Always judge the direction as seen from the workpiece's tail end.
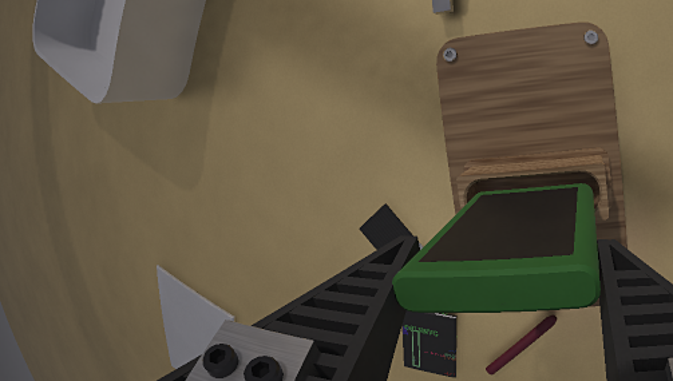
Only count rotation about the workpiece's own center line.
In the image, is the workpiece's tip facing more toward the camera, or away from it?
Away

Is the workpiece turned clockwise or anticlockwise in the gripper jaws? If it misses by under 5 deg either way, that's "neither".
Anticlockwise
